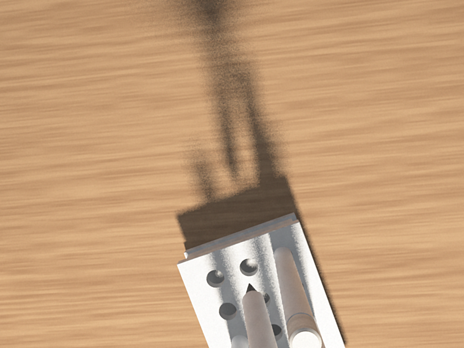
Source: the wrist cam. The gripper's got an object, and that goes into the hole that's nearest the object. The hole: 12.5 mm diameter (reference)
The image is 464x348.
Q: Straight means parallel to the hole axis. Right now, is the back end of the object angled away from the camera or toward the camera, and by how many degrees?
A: Away from the camera, 4 degrees
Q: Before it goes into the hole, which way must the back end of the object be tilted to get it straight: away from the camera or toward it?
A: The back end must be tilted 4° toward the camera.
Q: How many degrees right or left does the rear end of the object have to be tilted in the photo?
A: 7° left.
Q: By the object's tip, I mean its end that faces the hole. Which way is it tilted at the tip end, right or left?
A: left
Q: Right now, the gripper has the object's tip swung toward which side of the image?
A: Left
